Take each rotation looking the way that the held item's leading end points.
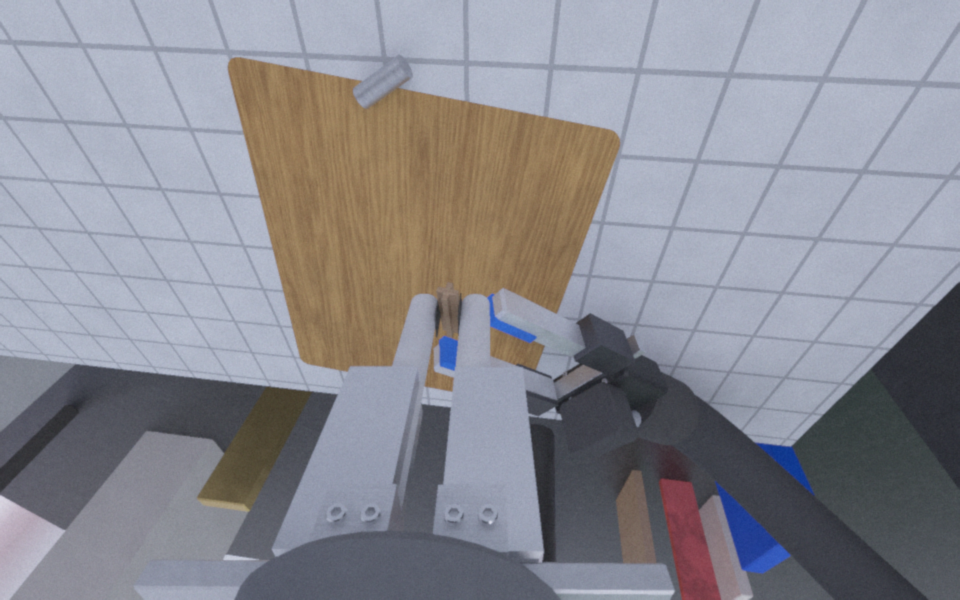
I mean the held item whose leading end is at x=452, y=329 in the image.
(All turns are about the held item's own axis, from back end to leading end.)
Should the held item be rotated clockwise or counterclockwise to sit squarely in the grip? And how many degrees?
13° counterclockwise

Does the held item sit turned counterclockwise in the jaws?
no
